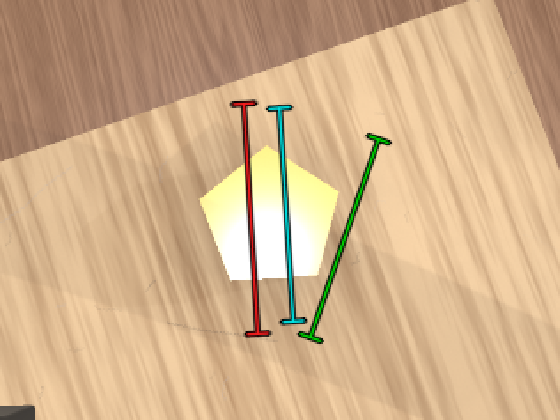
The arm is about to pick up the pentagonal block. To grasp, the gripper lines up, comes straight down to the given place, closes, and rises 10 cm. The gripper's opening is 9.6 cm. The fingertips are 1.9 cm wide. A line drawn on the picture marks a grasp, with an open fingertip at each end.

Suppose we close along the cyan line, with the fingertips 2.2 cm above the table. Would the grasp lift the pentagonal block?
Yes.
